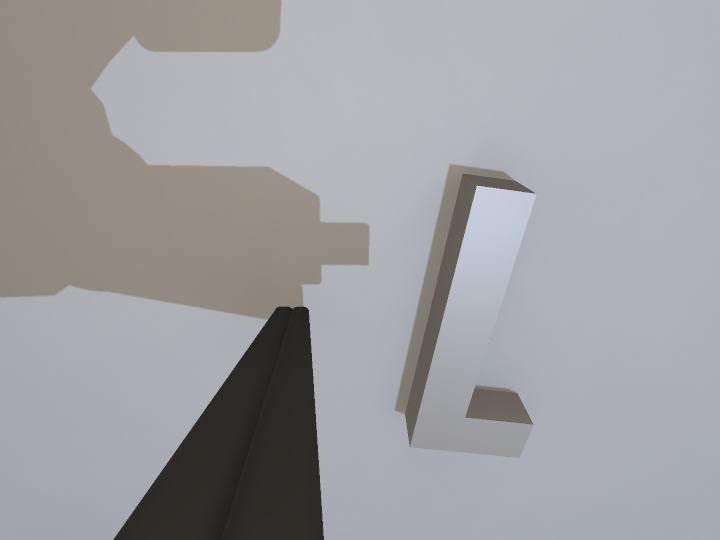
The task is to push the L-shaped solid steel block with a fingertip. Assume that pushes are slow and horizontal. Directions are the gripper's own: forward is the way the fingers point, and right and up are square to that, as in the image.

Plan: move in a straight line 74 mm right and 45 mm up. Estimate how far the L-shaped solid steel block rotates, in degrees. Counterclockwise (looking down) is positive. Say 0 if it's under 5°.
-26

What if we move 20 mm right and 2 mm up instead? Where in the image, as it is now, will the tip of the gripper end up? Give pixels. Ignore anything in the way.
(366, 318)

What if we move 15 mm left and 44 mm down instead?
(253, 438)

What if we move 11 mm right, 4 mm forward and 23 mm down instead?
(334, 377)
